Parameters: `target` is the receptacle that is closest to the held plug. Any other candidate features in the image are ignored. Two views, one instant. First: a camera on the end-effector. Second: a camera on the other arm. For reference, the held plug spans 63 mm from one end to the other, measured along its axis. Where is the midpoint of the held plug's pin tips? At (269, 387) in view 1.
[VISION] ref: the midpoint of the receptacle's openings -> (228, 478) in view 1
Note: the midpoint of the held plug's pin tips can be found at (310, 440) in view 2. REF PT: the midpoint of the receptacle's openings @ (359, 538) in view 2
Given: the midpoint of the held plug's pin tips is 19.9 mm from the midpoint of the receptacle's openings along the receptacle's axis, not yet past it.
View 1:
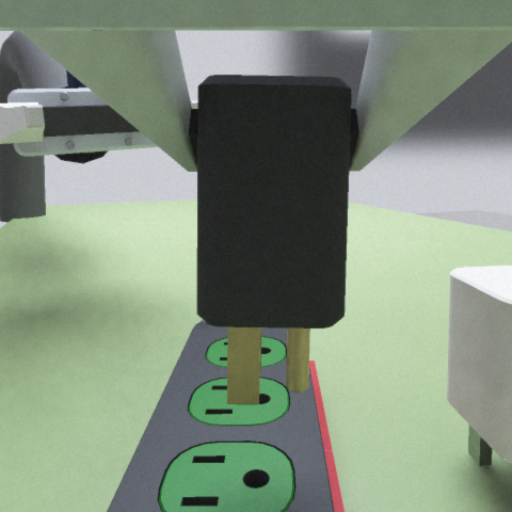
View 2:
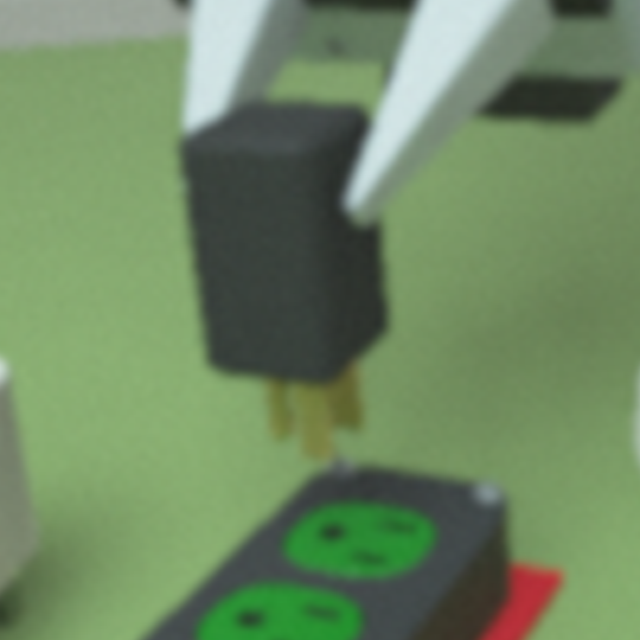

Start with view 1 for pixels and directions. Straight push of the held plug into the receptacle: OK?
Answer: Not yet. Shift the held plug 8.8 mm to the left. Then push it straight in.
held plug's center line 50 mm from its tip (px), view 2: (282, 187)
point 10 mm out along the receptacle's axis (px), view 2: (356, 492)
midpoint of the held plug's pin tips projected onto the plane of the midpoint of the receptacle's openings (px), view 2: (318, 531)
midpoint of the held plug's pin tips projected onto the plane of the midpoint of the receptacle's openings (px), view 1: (269, 477)
